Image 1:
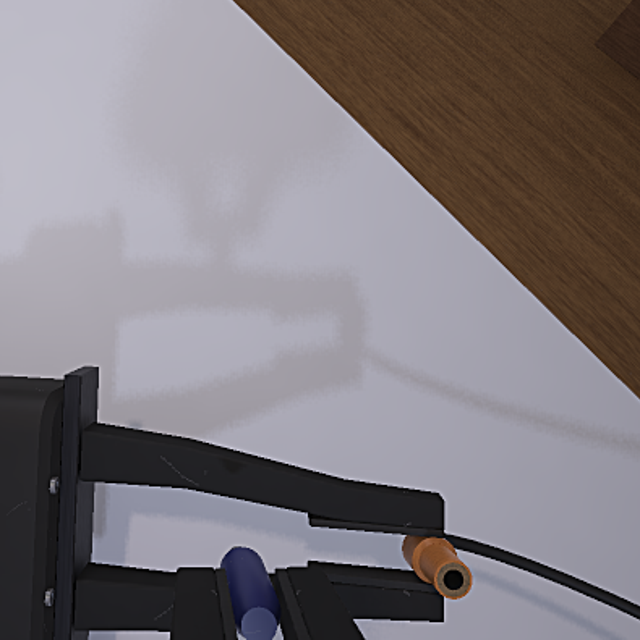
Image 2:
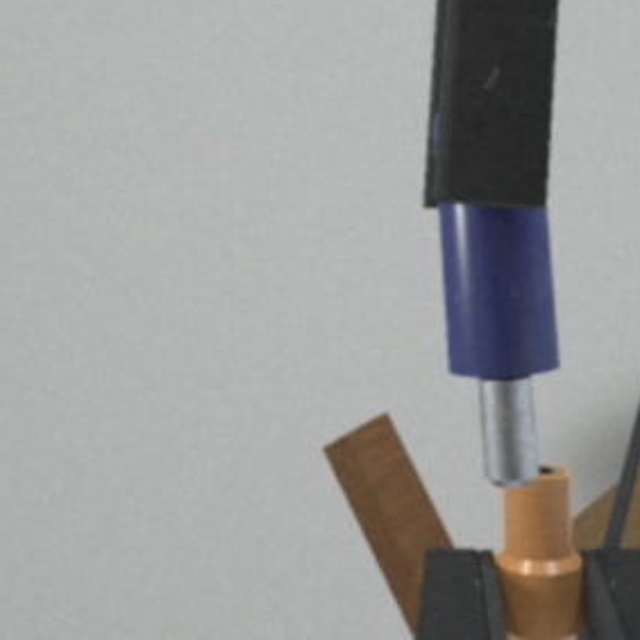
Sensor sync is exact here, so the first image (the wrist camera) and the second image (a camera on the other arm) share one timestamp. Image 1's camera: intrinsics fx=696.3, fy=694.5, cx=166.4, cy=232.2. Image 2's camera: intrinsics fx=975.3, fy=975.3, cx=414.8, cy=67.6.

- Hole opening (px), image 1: (453, 579)
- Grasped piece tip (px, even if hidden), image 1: (237, 555)
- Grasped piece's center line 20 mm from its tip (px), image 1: (246, 584)
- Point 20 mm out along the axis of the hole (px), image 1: (486, 613)
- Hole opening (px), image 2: (536, 470)
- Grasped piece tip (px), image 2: (512, 483)
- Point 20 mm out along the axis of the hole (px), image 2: (533, 342)
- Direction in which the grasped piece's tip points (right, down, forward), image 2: [0.06, 0.99, -0.16]
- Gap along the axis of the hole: 13.2 mm
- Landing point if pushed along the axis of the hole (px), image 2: (514, 626)
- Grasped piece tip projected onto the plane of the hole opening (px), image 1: (232, 537)
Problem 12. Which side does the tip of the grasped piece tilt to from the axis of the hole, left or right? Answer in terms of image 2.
Right
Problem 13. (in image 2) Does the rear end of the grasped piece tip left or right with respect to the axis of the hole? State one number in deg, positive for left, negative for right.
+3
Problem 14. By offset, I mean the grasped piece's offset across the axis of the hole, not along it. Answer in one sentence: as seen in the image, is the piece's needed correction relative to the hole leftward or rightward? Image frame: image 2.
Its needed correction is rightward.
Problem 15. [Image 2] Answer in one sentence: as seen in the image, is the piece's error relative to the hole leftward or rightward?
Its error is leftward.
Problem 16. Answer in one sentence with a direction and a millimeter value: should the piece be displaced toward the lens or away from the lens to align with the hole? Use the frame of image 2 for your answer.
It should be displaced 63.7 mm away from the lens.
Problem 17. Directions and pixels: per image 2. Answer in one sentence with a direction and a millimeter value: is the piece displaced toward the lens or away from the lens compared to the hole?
It is displaced 63.7 mm toward the lens.
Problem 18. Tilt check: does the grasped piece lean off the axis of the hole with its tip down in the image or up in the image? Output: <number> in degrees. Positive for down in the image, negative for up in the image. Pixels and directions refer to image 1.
+3
